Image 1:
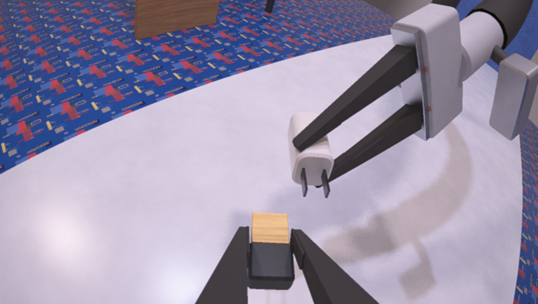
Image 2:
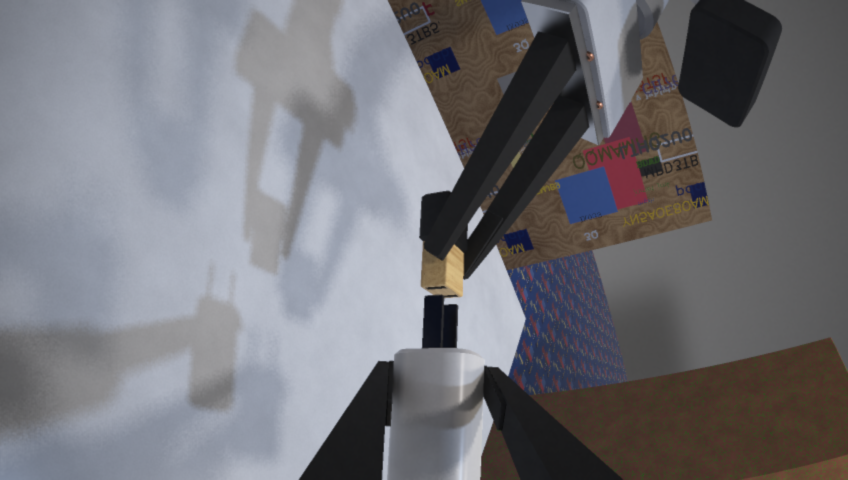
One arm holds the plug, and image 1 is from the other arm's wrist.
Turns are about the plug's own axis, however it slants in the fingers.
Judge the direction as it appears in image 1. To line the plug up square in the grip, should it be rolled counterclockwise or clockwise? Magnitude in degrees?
counterclockwise, 29°
